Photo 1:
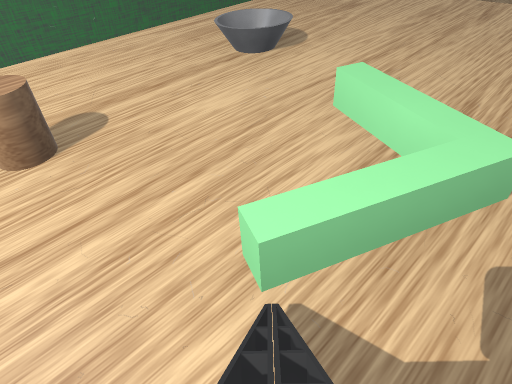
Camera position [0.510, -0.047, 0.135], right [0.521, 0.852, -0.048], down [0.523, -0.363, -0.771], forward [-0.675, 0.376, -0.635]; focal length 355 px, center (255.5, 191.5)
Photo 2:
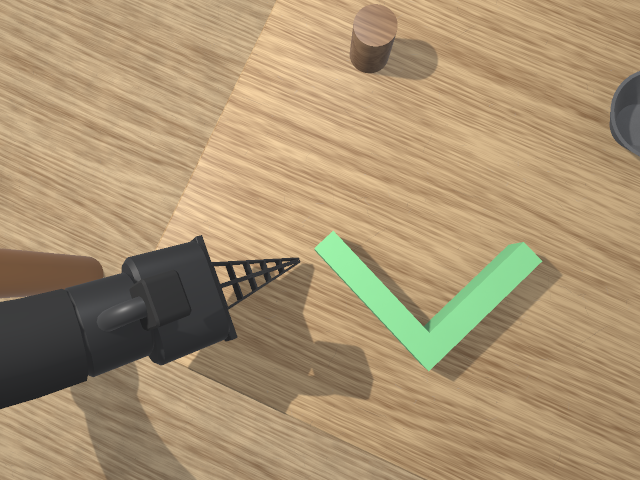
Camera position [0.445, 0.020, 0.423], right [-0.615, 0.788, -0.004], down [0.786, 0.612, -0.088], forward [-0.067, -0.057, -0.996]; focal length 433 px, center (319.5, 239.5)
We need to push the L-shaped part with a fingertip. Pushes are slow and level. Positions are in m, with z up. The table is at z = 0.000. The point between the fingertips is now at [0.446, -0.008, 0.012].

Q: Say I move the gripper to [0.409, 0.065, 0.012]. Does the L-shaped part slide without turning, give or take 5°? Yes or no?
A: No

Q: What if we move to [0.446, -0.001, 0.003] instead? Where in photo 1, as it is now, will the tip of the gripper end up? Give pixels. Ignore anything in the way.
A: [286, 319]

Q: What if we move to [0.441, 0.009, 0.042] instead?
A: [303, 233]

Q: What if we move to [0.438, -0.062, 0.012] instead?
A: [126, 374]
